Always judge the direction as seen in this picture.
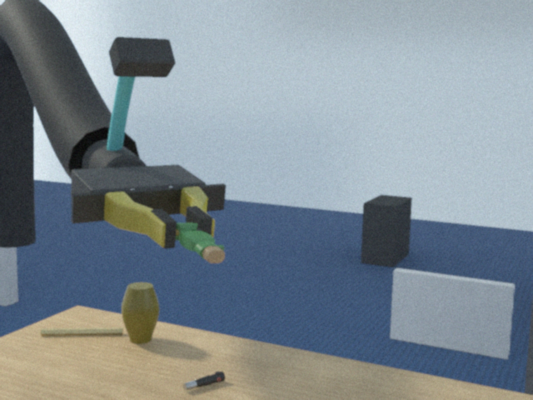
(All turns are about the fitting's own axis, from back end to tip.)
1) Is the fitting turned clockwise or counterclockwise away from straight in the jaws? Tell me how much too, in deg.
clockwise, 6°
